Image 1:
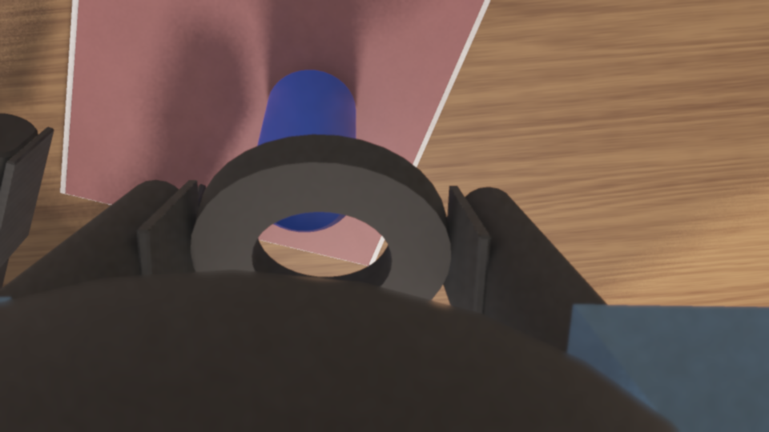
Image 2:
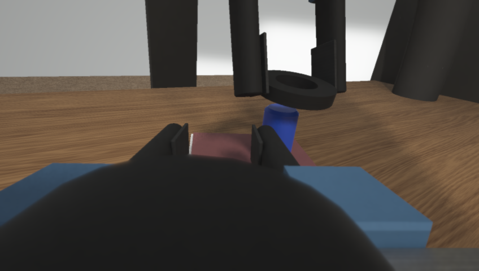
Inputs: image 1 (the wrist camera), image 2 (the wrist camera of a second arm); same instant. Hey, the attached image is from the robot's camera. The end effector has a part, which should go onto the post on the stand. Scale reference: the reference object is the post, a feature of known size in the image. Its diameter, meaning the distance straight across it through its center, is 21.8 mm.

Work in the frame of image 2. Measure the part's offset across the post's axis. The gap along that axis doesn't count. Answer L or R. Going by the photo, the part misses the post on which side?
R

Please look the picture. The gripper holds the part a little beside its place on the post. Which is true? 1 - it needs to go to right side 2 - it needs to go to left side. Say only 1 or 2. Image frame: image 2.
2

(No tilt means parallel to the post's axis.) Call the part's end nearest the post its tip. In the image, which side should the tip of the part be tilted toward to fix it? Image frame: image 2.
Right

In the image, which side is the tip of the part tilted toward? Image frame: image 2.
Left

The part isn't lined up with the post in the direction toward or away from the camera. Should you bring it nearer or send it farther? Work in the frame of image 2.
Nearer

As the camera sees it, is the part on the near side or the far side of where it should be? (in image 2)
the far side

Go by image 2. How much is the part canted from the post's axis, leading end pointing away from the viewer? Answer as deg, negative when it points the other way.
5

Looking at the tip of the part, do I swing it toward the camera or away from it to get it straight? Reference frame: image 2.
Toward

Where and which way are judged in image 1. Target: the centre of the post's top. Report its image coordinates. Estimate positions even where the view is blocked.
(301, 196)

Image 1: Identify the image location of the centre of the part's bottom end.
(324, 232)

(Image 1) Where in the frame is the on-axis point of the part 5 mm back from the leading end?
(322, 251)

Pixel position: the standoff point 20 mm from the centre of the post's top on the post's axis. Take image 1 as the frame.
(294, 261)

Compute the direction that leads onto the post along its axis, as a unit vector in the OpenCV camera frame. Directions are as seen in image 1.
[-0.03, -0.60, 0.80]

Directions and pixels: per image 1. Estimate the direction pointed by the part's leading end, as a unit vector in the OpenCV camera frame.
[-0.02, -0.69, 0.72]

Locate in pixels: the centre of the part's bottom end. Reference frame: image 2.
(293, 93)

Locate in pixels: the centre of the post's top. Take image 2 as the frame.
(282, 107)

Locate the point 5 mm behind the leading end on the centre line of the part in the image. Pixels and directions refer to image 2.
(295, 86)

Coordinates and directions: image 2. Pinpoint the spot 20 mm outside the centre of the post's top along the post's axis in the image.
(287, 75)

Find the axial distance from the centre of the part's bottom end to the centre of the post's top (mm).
9.3

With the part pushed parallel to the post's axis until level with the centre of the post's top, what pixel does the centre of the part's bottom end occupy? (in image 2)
(290, 108)

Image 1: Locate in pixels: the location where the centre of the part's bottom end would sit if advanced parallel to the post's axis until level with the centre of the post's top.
(325, 204)
